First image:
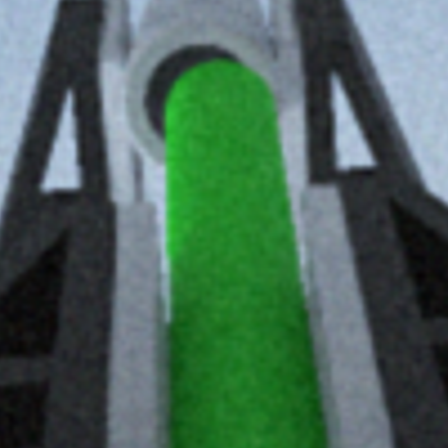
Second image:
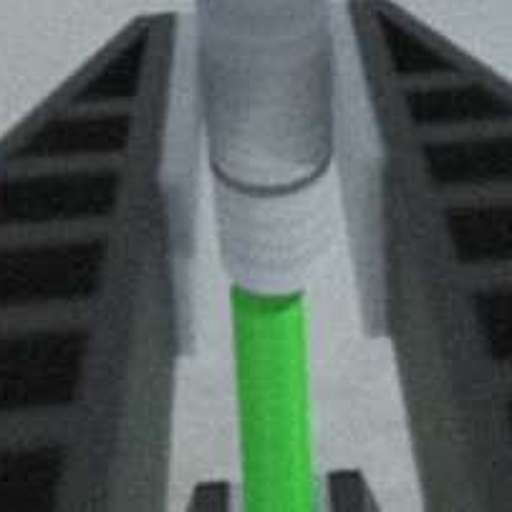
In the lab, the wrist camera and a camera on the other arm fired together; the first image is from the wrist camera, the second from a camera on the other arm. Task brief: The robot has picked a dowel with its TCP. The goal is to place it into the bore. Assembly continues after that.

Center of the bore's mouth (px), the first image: (200, 100)
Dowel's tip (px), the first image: (221, 113)
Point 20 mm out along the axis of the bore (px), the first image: (198, 157)
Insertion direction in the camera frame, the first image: [-0.05, -0.03, 1.00]
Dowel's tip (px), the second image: (266, 290)
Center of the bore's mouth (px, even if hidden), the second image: (277, 248)
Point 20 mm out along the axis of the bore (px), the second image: (287, 398)
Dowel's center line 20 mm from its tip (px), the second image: (276, 471)
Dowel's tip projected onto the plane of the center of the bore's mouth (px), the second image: (263, 251)
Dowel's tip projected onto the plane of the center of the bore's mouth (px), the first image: (220, 101)
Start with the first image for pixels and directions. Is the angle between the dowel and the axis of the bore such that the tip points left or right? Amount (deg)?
Left, 1°
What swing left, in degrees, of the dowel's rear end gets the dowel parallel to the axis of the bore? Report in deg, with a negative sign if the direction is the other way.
1
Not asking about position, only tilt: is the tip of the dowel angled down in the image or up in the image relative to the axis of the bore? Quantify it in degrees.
Up, 12°
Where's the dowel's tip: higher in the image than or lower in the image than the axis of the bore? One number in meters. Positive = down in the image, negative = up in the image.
0.0001
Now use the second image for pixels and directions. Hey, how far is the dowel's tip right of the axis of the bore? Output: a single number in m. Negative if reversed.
-0.0012
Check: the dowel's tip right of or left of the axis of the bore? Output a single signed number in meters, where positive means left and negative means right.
0.0012
